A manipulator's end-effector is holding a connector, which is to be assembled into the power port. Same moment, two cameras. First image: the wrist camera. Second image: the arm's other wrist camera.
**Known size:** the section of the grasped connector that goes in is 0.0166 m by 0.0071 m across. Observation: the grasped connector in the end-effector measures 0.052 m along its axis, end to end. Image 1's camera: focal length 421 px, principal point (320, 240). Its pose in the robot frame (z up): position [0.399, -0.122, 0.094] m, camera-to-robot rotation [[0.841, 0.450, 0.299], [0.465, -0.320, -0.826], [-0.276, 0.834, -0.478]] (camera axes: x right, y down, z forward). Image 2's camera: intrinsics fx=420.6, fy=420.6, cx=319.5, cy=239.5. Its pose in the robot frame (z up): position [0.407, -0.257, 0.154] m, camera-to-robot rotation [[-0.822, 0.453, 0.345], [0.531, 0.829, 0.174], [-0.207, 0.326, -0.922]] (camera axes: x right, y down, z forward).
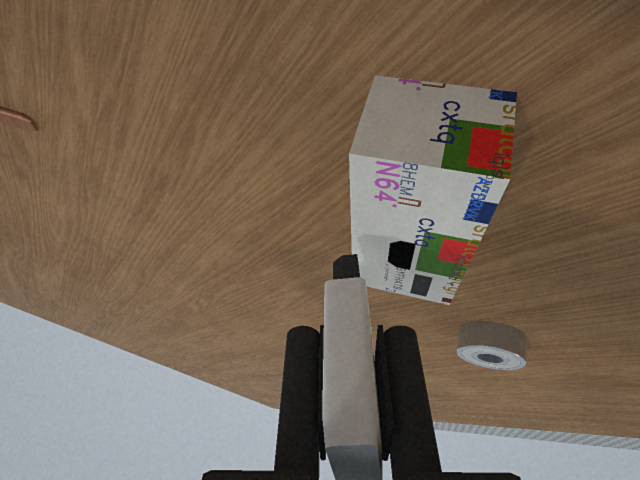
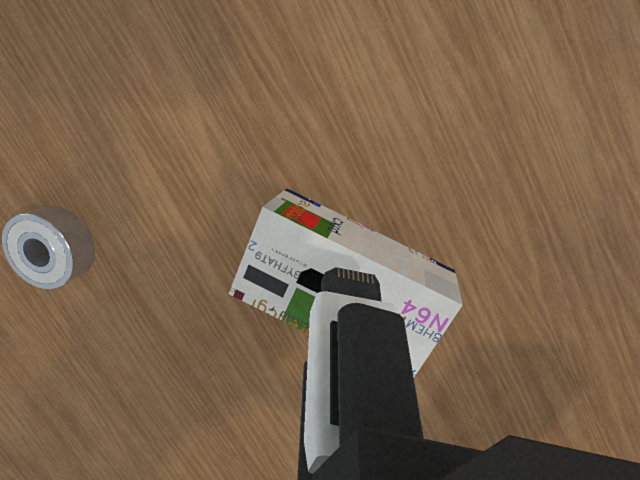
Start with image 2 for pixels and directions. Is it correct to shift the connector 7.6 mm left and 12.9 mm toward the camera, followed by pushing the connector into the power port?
Not yet. That move goes the wrong way. Tilt the connector's back end 17 deg left and 18 deg toward the camera, pivoting on its tip. Twist it 7 deg clockwise, as seen from its back end. Shift the connector 7.6 mm left and 12.9 mm away from the camera. Then guide it straight in.

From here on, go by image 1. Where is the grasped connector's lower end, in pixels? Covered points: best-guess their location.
(347, 275)

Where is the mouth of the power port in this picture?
(400, 255)

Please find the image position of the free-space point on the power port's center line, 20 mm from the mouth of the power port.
(387, 313)

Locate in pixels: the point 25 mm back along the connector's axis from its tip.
(350, 348)

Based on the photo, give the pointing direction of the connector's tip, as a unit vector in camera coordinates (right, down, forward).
[0.02, -0.66, 0.75]

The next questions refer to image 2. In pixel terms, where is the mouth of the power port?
(322, 284)

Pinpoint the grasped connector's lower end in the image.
(351, 278)

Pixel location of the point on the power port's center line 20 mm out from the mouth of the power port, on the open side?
(309, 314)

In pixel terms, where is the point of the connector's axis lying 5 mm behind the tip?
(352, 291)

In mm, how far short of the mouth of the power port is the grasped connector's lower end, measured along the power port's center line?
13.9 mm

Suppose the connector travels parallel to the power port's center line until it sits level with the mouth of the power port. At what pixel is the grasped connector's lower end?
(357, 260)

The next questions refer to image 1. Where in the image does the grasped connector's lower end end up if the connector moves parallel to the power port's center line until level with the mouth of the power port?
(358, 235)
